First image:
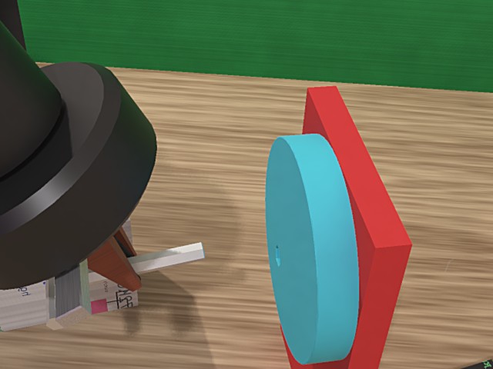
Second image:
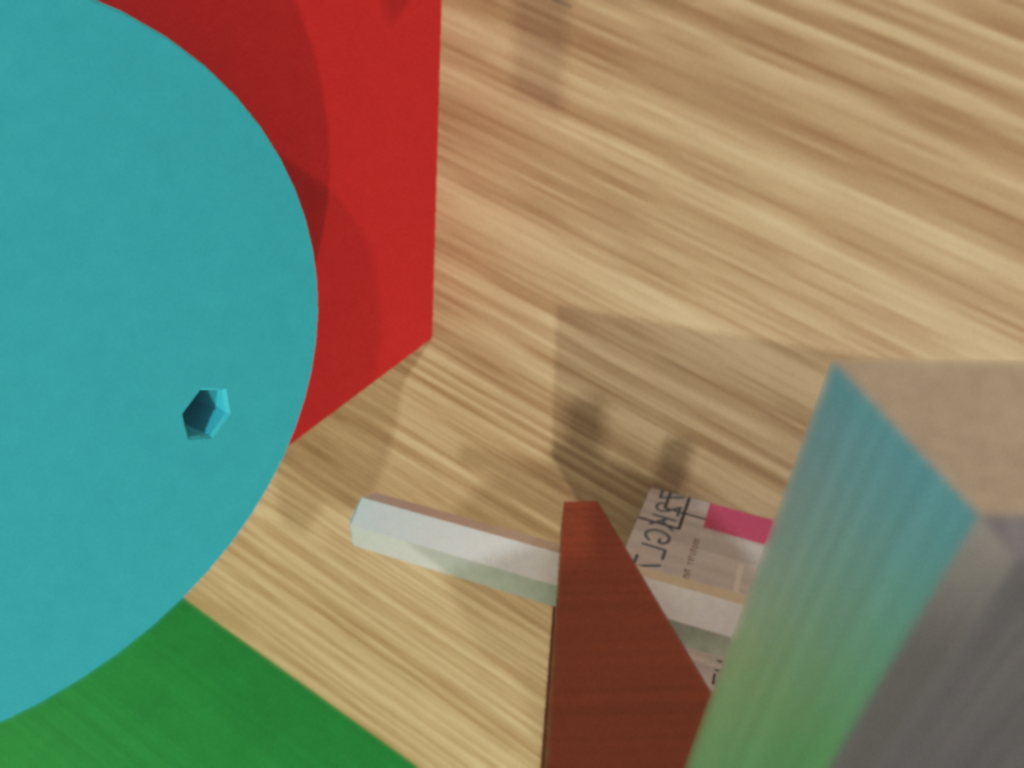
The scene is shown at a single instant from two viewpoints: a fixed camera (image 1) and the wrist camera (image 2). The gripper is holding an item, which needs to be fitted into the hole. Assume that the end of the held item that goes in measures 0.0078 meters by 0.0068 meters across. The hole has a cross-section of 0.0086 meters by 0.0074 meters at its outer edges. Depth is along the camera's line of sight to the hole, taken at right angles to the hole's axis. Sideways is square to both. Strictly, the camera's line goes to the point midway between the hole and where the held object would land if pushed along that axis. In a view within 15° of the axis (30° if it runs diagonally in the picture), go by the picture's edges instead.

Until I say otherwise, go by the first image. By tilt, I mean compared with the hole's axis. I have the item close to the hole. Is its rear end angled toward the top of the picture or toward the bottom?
Bottom
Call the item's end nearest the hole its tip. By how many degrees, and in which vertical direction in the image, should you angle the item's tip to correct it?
6° down
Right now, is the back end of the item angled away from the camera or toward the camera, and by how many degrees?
Away from the camera, 2 degrees
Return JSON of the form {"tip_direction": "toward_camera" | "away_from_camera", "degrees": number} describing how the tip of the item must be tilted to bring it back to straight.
{"tip_direction": "away_from_camera", "degrees": 2}
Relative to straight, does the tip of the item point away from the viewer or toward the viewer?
toward
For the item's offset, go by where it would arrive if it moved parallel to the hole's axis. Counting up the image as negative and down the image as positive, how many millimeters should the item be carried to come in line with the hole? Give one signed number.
+5 mm
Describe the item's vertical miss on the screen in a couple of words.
Too far up
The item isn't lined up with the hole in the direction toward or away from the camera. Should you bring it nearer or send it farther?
Nearer
